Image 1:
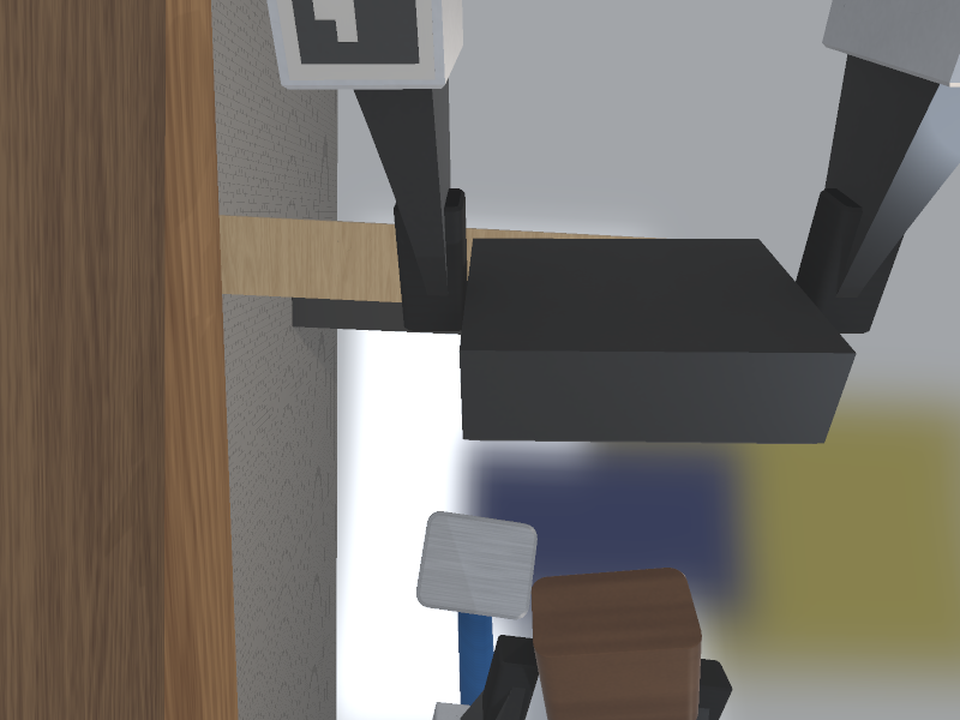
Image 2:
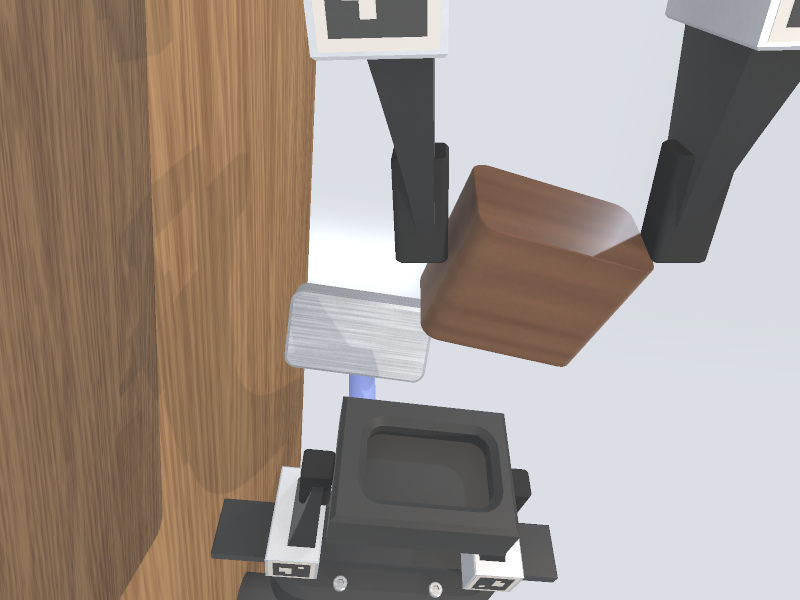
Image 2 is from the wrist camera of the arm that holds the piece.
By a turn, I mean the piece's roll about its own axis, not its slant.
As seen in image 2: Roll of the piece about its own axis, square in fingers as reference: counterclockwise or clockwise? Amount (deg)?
counterclockwise, 2 degrees
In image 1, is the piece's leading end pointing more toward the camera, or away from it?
toward
